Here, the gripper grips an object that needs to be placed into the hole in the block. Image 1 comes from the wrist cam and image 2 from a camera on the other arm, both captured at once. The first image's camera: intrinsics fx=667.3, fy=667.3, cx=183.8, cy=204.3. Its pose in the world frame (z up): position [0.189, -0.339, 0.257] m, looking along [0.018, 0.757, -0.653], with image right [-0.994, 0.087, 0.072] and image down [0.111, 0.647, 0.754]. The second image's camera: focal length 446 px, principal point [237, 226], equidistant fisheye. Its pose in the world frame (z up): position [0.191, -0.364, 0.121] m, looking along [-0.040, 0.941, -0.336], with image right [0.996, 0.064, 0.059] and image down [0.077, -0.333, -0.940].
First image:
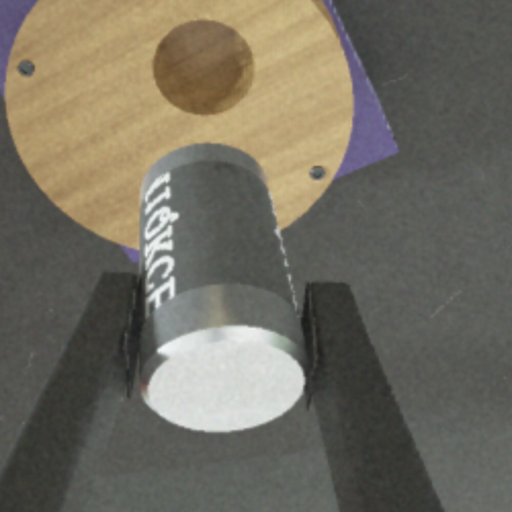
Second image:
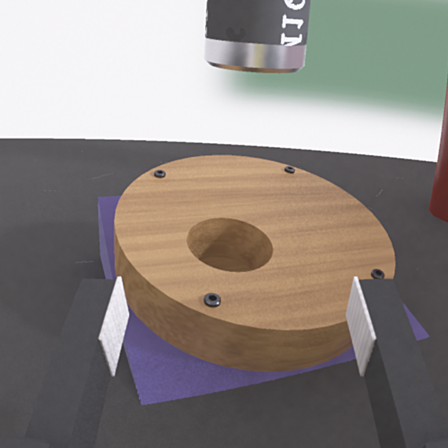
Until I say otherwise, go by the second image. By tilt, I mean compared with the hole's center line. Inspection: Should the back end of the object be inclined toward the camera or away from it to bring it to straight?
The back end should be inclined 6° toward the camera.

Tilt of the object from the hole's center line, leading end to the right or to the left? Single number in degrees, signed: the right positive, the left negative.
6

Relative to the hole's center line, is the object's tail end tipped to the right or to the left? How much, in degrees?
6° left

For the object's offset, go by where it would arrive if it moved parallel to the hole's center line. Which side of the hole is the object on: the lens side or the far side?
the far side

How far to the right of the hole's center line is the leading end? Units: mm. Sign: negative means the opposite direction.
-4.0

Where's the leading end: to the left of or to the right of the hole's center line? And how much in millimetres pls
4.0 mm left
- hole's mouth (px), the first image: [203, 69]
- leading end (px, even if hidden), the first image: [204, 191]
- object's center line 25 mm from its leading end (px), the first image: [210, 249]
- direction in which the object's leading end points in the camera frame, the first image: [-0.05, -0.65, 0.76]
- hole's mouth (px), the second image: [230, 243]
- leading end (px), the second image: [253, 65]
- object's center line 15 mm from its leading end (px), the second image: [256, 27]
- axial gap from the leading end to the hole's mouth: 82.5 mm
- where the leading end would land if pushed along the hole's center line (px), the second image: [222, 237]
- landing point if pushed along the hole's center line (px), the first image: [214, 77]
